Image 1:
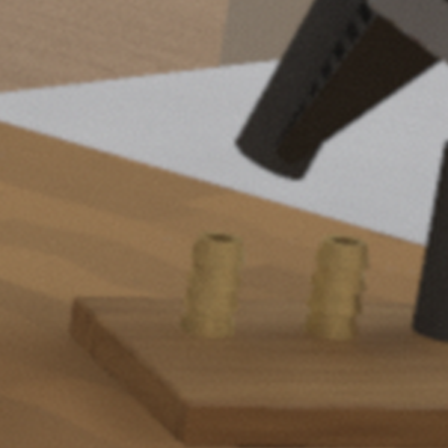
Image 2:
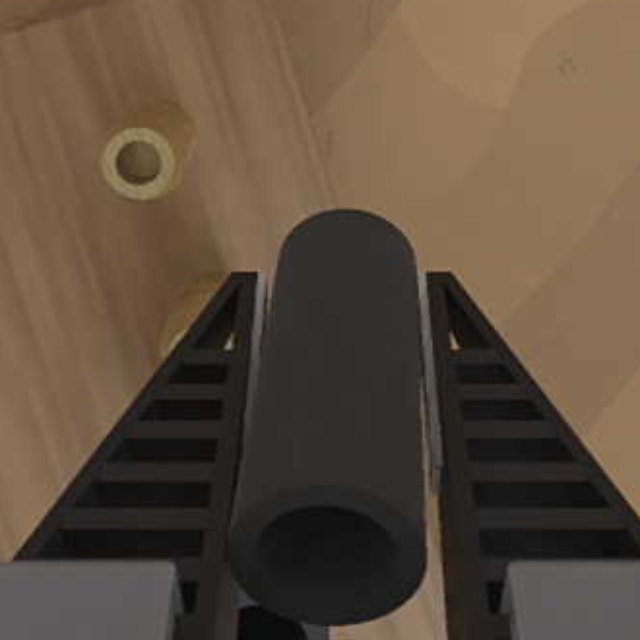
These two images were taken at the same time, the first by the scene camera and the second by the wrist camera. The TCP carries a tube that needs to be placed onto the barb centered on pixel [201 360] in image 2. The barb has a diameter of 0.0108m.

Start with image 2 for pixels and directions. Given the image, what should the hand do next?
Tilt the tube's rear end 5° right and 20° to the near side, pivoting on its leading end. Shift the tube 16.5 mm left and 15.0 mm to the far side. Then push it straight on.
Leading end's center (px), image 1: (268, 160)
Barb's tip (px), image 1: (344, 240)
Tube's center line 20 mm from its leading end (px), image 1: (319, 70)
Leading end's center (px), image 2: (347, 265)
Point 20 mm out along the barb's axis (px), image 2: (184, 439)
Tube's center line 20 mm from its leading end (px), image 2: (337, 398)
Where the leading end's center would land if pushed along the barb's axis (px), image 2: (341, 240)
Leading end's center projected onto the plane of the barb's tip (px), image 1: (260, 210)
